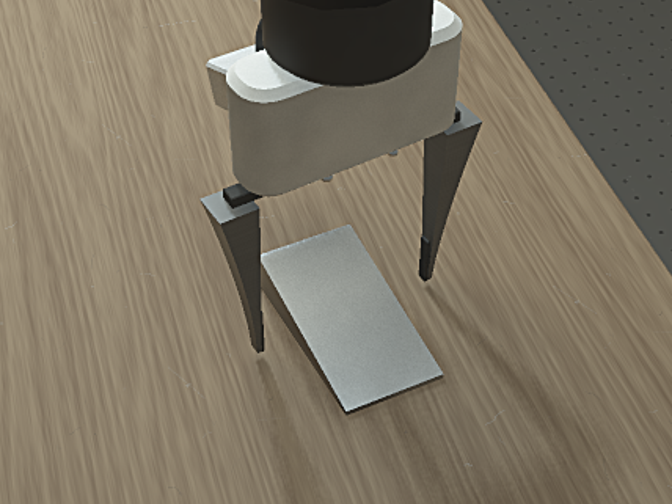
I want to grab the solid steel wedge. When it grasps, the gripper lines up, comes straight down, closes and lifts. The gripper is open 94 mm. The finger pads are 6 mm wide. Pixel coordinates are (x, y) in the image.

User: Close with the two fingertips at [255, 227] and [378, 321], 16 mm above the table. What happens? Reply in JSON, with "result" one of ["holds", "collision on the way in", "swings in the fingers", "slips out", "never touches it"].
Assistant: {"result": "slips out"}
